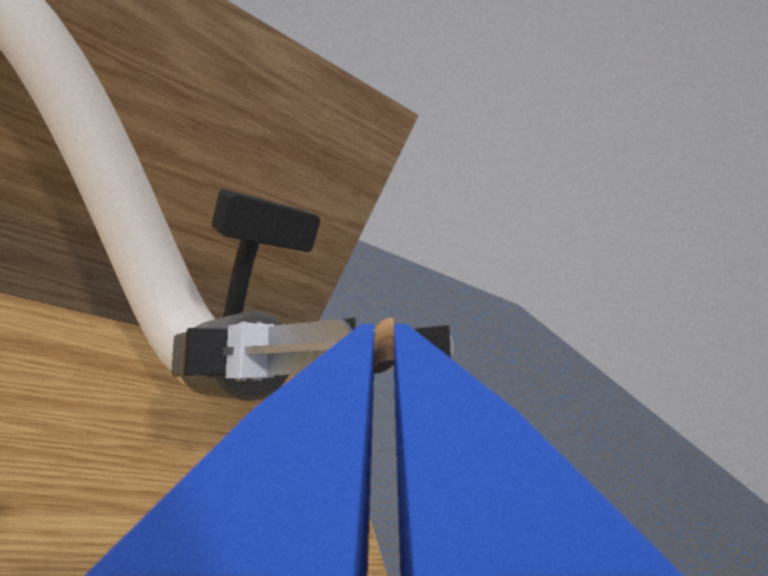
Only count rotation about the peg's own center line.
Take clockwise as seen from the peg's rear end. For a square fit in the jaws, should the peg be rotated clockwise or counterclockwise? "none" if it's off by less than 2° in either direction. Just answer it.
Clockwise
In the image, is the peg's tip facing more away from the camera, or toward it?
Away
